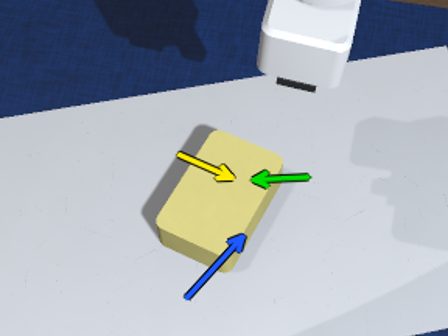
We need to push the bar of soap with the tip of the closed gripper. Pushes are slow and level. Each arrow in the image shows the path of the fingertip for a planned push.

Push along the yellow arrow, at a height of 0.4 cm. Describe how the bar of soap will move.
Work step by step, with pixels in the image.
The push goes from (179, 154) to (231, 177).
In the image, it goes mostly right.
The center of mass is at (221, 199). Projected to the push's height, it's at (221, 206).
The push's line passes above the center of mass.
Pushing right, above the center of mass, turns it clockwise.
Answer: It slides, and turns clockwise by about 30° (seen from above).
